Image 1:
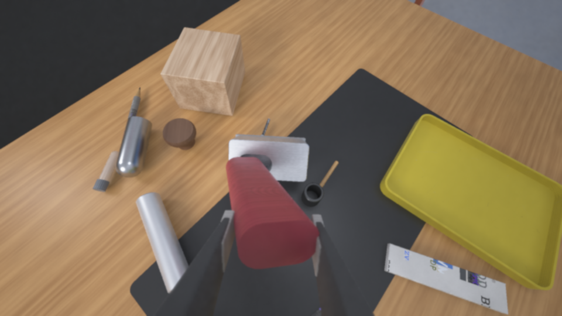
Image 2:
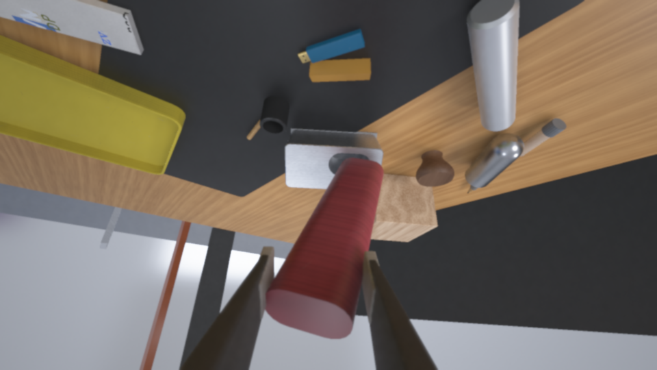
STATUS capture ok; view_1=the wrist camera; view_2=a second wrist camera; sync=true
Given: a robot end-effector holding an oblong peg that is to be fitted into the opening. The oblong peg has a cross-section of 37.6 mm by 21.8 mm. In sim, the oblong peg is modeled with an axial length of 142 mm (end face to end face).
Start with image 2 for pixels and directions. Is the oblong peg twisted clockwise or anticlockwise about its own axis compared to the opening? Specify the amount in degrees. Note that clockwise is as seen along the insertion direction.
anticlockwise, 0.2 deg
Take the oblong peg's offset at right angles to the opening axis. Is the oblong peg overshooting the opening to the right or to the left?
right
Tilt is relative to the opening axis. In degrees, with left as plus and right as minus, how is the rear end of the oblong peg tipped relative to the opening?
+14.3°
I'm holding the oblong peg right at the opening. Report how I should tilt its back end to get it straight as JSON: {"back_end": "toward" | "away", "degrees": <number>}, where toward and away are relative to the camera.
{"back_end": "away", "degrees": 4.0}
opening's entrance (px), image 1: (254, 164)
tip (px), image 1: (244, 167)
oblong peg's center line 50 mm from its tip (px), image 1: (251, 181)
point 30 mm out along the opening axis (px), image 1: (251, 171)
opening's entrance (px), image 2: (349, 165)
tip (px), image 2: (361, 170)
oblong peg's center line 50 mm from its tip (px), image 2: (350, 199)
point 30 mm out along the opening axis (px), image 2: (352, 180)
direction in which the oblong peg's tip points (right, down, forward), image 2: [0.26, -0.44, 0.86]
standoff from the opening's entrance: 12 mm
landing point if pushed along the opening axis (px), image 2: (360, 165)
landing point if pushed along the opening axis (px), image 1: (246, 164)
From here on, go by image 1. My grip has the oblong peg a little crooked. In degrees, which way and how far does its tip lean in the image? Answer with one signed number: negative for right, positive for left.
14.9°
